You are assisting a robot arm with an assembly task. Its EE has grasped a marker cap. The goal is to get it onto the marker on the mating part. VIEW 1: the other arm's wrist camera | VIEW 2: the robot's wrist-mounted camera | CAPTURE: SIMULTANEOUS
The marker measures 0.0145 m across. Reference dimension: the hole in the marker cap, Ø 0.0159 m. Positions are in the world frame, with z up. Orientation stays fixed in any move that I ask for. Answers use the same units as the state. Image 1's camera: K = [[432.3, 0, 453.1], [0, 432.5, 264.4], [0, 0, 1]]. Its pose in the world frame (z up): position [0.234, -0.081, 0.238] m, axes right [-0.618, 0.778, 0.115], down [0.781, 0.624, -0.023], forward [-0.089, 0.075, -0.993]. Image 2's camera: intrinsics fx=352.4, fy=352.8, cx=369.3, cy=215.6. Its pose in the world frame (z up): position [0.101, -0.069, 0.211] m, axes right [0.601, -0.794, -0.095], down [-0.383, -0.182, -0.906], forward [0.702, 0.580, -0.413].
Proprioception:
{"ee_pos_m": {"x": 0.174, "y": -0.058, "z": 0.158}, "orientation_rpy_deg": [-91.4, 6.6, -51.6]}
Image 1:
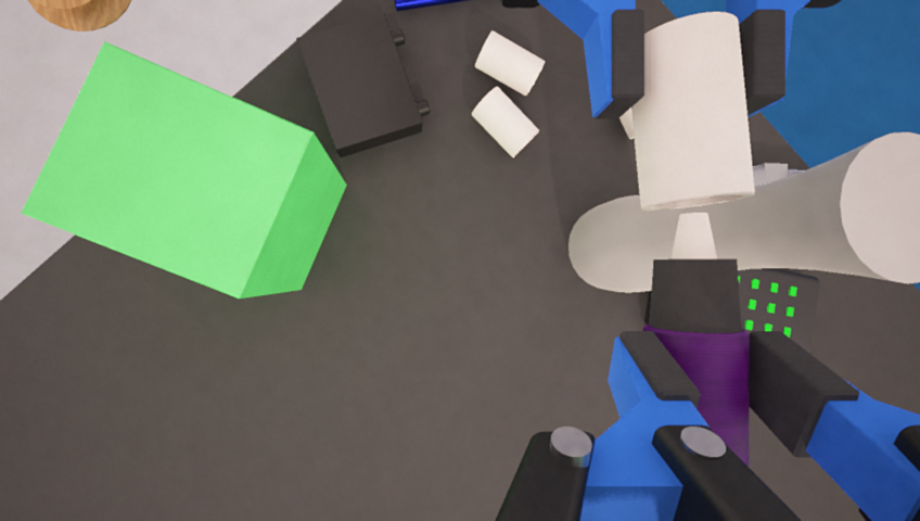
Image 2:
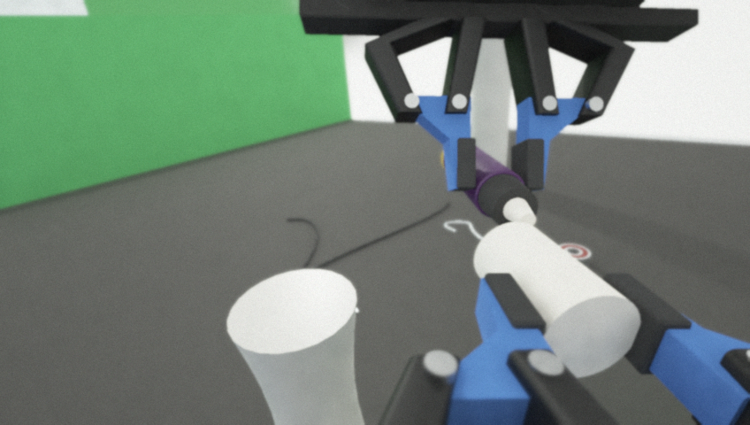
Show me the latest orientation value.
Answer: [-91.4, 6.6, -51.6]
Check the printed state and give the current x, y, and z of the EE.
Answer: {"x": 0.174, "y": -0.058, "z": 0.158}
